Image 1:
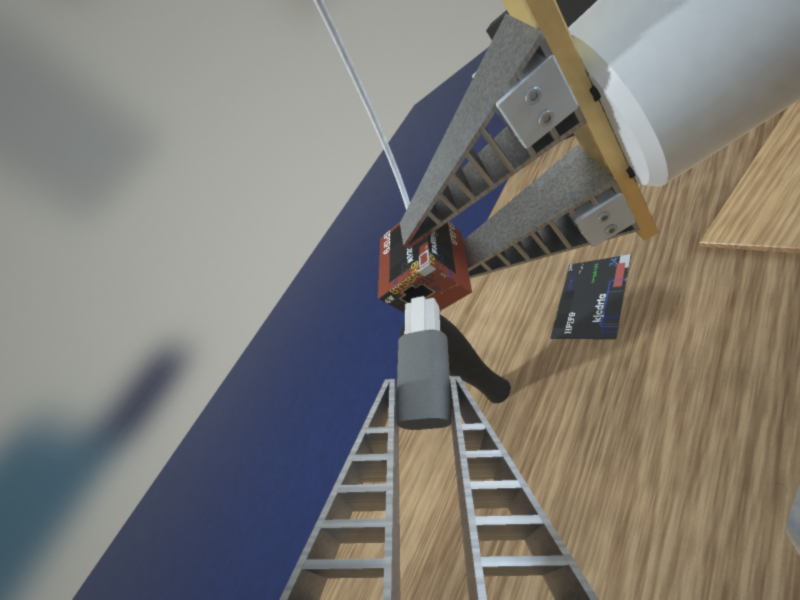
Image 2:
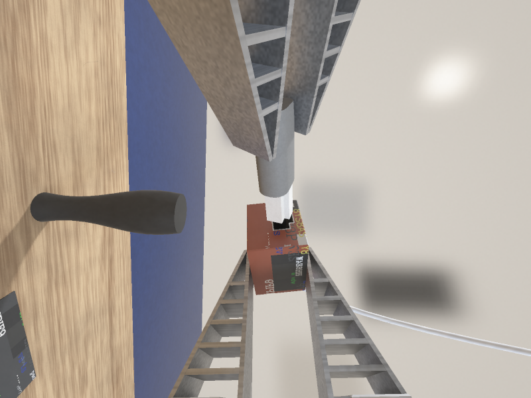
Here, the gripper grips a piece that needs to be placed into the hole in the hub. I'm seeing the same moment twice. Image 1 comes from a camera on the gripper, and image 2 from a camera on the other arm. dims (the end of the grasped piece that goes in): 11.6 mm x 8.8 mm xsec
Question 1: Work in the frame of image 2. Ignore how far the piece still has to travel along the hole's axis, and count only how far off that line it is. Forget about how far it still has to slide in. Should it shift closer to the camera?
No
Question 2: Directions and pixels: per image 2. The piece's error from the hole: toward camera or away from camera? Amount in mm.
Toward camera, 2.0 mm.
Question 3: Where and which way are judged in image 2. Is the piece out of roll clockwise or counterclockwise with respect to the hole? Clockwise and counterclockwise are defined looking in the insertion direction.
Clockwise
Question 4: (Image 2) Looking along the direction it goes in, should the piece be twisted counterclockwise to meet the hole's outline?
Yes.
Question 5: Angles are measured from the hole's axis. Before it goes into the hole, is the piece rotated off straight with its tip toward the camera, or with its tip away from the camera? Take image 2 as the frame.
It's rotated with its tip toward the camera.
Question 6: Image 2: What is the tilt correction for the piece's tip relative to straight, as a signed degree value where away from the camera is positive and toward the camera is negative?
+3°
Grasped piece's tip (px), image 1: (422, 305)
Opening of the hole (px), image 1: (417, 295)
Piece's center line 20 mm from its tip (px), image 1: (422, 350)
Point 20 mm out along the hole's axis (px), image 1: (419, 337)
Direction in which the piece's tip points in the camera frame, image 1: [0.03, -0.81, 0.59]
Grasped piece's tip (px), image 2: (278, 213)
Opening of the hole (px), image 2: (280, 219)
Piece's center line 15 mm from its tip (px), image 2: (277, 184)
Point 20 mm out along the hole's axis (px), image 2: (278, 184)
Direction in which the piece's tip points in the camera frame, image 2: [0.08, 0.79, 0.61]
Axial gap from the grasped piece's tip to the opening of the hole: 5.7 mm
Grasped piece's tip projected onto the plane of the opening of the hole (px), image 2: (279, 222)
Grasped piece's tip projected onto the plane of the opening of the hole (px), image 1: (421, 293)
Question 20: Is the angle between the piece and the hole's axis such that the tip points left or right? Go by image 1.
Right
